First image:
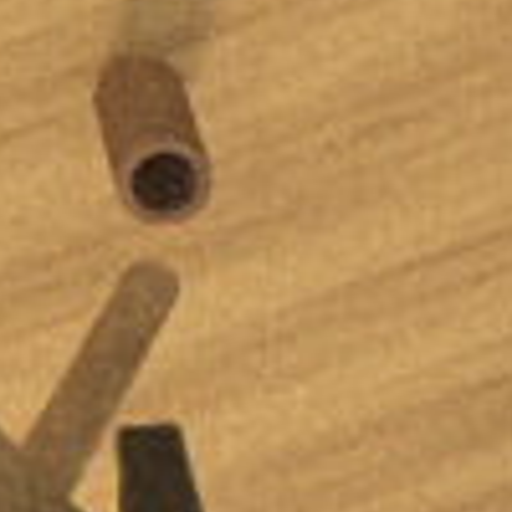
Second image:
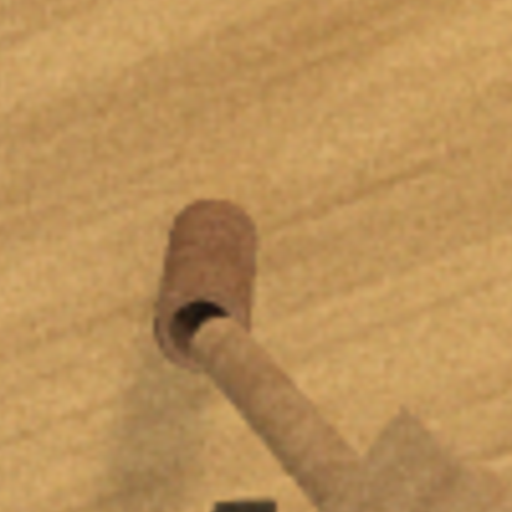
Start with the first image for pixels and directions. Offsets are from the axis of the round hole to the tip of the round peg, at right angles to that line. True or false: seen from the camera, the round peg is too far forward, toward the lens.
False
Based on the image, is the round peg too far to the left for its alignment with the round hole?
Yes
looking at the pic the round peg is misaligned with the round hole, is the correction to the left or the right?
to the right
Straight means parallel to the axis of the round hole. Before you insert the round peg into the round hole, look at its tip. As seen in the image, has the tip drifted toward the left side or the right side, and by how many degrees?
The right side, 20 degrees
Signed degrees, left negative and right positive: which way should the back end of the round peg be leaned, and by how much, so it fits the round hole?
+20°
